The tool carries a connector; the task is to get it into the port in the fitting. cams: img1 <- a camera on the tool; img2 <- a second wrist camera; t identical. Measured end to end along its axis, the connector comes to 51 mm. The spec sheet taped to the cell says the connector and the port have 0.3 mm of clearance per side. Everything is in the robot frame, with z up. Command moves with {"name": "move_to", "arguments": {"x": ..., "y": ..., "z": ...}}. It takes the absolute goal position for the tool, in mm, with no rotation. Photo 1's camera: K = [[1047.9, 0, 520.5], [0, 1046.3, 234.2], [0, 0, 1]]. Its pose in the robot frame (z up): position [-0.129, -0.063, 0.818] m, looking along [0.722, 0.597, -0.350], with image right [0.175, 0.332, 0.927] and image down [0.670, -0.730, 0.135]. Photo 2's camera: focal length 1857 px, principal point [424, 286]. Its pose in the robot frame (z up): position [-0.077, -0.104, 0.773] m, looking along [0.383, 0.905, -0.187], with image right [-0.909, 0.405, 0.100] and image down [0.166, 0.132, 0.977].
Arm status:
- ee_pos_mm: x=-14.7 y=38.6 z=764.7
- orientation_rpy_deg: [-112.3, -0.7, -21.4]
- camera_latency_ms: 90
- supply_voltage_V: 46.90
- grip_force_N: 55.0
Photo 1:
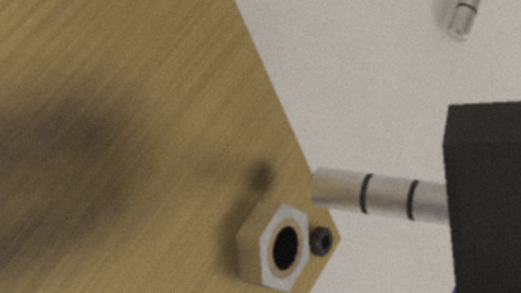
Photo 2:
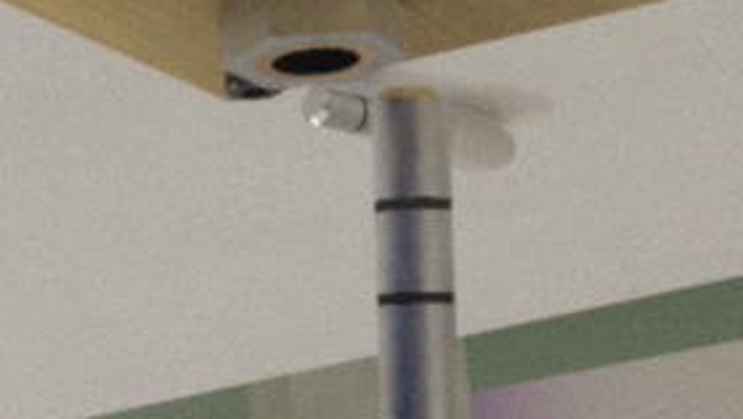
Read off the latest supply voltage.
46.90 V
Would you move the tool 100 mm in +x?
{"name": "move_to", "arguments": {"x": 85.3, "y": 38.6, "z": 764.7}}
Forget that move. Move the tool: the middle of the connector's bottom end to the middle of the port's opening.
{"name": "move_to", "arguments": {"x": -11.7, "y": 28.0, "z": 764.3}}
